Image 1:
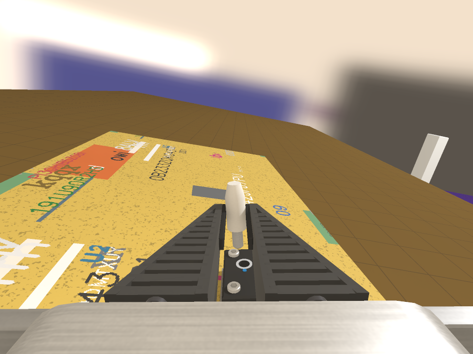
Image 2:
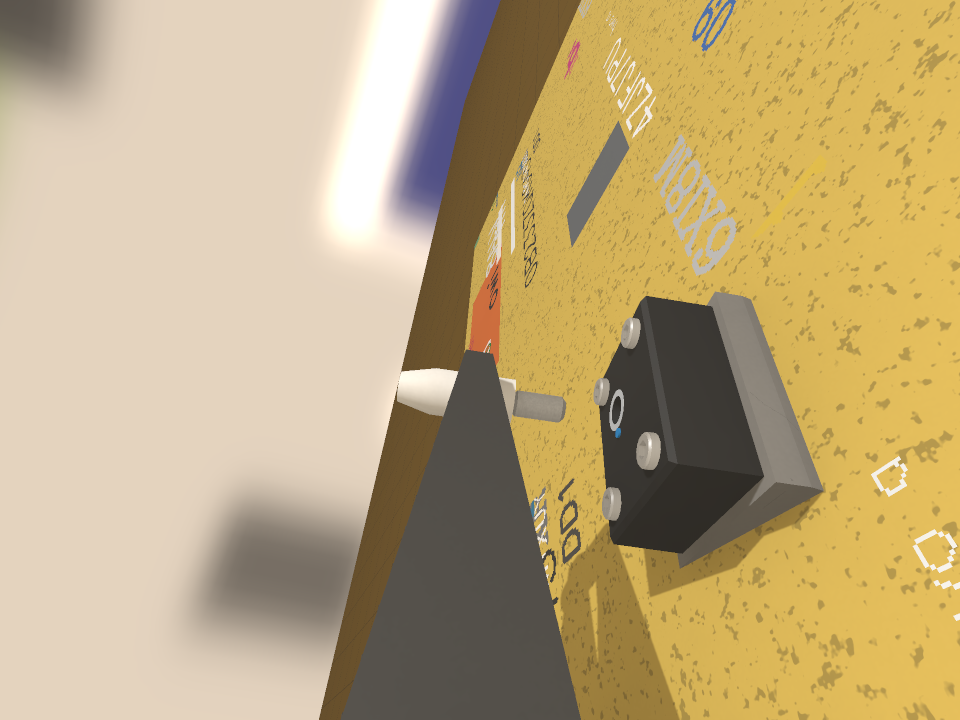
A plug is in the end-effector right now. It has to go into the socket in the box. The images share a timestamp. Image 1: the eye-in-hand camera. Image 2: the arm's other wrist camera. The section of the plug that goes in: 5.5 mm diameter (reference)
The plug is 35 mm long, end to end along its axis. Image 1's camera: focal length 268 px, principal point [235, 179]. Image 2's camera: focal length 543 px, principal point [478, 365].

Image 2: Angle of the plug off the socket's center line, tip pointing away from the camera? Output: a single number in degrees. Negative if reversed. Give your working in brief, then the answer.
If it were straight, the plug would be seen about 78° from end-on
It's seen about 79° from end-on
Its back end leans 79 - 78 = 1° farther from the camera, so its tip points closer to the camera
Final answer: -1
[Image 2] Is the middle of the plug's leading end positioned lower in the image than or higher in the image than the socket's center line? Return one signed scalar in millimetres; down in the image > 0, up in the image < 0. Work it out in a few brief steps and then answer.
Tip at [563, 410], socket at [616, 410]
Gap along the axis ≈ 10.4 mm
Pushed straight in, it lands at [612, 417]
Its miss has a component of 7.9 px down in the image
Scale that way ≈ 4.8 px/mm
Offset = 7.9 / 4.8 = 1.6 mm
Final answer: 1.6
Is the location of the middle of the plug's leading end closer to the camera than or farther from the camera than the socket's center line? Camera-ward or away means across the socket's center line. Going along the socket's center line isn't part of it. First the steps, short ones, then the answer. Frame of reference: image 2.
Image 2: tip at [563, 410], socket at [616, 410]
Image 1: tip at [238, 246], socket at [244, 263]
Let g be the gap along the axis, d the offset away from image 2's camera, and s the offset downward in image 2
s ≈ 1.7 mm
In image 2 it looks 10.6 mm out along the axis: 0.95 g + 0.3 d = 10.6
In image 1 it looks -2.8 mm across the axis (right is positive): -0.79 d - 0.61 s = -2.8
Solving: g = 10.5 mm, d = 2.2 mm
Final answer: Farther
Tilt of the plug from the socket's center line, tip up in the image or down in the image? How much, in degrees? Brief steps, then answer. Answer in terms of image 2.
Tip at [563, 410]
30 mm back along its center line: [422, 389]
If it were straight, that would be at [422, 389]
The difference has a component of 0.7 px down in the image
At about 4.81 px/mm, that's 0.7 / 4.81 = 0.1 mm
Its back end leans asin(0.1 / 30) = 0° that way
Final answer: 0°
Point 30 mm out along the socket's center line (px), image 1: [242, 212]
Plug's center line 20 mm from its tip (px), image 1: [235, 211]
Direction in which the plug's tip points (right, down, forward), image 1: [0.06, 0.95, 0.30]
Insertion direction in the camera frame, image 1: [0.03, 0.95, 0.31]
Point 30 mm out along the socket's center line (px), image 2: [473, 388]
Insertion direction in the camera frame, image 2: [0.99, 0.15, 0.05]
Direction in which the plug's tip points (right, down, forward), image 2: [0.99, 0.14, 0.02]
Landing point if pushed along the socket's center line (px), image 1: [238, 263]
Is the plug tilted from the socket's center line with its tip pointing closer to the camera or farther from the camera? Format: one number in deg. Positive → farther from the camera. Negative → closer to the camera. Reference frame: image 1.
-1
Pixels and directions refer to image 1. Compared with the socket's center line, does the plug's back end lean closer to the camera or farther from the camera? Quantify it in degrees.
1° farther
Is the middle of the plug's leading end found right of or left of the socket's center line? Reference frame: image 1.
Left
